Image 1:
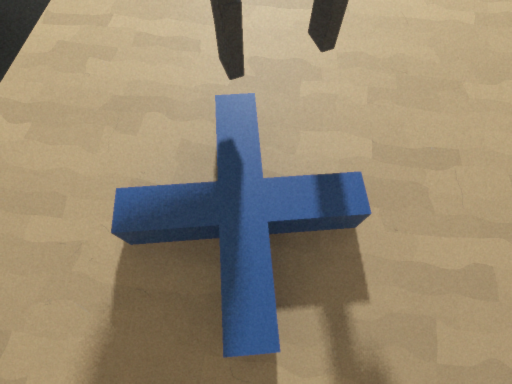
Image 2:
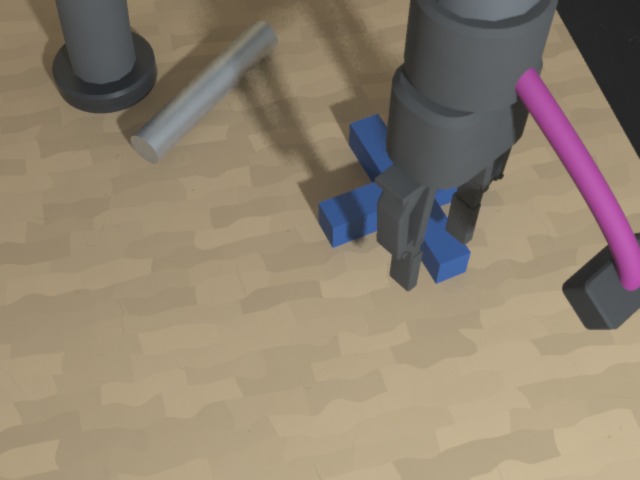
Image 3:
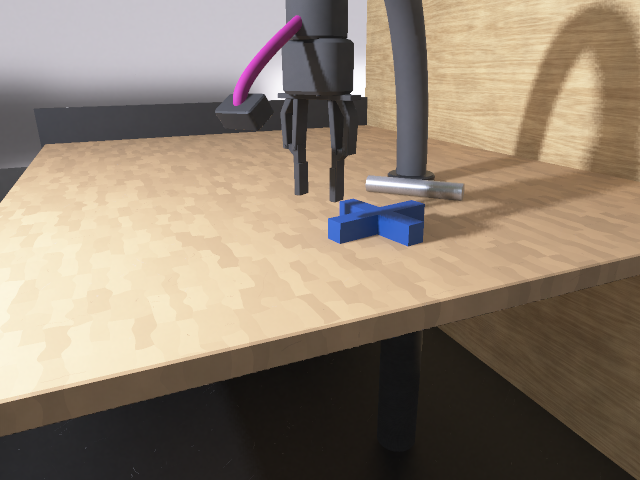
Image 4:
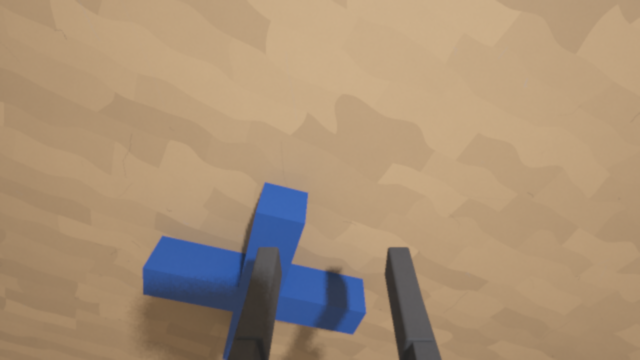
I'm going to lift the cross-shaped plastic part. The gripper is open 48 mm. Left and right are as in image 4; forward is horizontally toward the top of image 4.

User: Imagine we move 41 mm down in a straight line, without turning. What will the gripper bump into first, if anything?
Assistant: The cross-shaped plastic part
